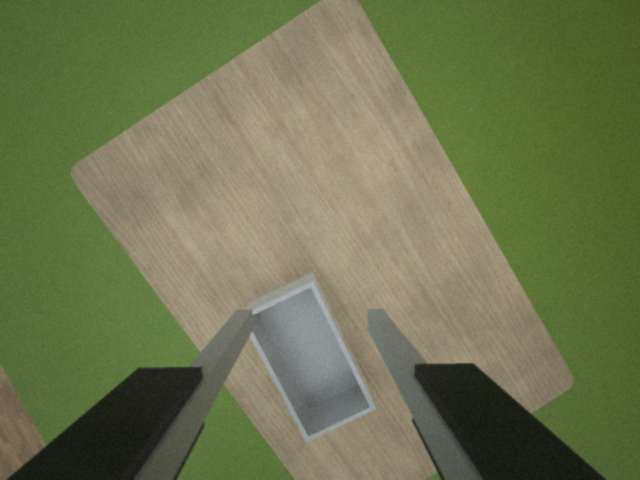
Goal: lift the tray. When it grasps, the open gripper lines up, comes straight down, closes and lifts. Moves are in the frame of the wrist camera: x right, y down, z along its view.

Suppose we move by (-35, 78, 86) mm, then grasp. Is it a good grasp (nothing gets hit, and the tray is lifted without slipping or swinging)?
Yes.

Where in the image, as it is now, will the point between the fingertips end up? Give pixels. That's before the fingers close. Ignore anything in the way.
(275, 373)

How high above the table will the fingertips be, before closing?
24 mm

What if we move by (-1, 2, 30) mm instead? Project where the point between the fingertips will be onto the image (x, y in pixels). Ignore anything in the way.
(311, 306)

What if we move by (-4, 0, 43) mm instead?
(307, 298)

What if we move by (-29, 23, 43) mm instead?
(273, 330)

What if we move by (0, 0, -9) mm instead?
(309, 325)
